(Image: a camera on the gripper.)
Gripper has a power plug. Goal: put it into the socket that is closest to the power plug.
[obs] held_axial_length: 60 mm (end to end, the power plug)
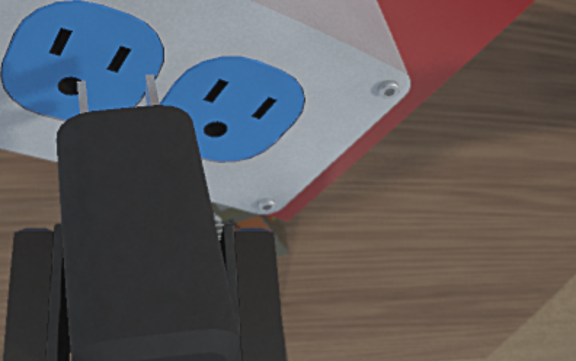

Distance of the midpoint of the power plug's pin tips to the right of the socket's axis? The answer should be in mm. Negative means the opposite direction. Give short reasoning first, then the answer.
Tip at (116, 106), socket at (80, 67)
Gap along the axis ≈ 11.9 mm
Pushed straight in, it lands at (116, 66)
Its miss has a component of 35.5 px to the right
Scale that way ≈ 4.84 px/mm
Offset = 35.5 / 4.84 = 7.3 mm
Answer: 7.3
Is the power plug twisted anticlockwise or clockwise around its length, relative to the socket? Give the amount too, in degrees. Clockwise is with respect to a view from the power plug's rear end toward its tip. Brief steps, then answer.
Across its tip, its midline runs from (80, 110) to (152, 103)
Matched to the socket, that would run from (82, 99) to (149, 114)
So it's rolled about 25° anticlockwise
Answer: 25 deg anticlockwise
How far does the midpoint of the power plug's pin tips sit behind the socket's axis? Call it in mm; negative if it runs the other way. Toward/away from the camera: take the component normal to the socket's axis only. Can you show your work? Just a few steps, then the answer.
Tip at (116, 106), socket at (80, 67)
Gap along the axis ≈ 11.9 mm
Pushed straight in, it lands at (116, 66)
Its miss has a component of 1.7 px toward the viewer
Scale that way ≈ 3.5 px/mm
Offset = 1.7 / 3.5 = 0.5 mm
Answer: -0.5
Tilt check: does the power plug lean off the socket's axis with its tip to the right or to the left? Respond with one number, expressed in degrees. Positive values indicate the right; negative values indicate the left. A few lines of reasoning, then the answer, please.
Tip at (116, 106)
50 mm back along its center line: (149, 342)
If it were straight, that would be at (120, 344)
The difference has a component of 28.0 px to the right
At about 6.46 px/mm, that's 28.0 / 6.46 = 4.3 mm
Its rear end leans asin(4.3 / 50) = 5° that way, so its tip points to the left
Answer: -5
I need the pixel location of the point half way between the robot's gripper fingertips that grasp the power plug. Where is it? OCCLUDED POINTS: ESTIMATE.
(143, 245)
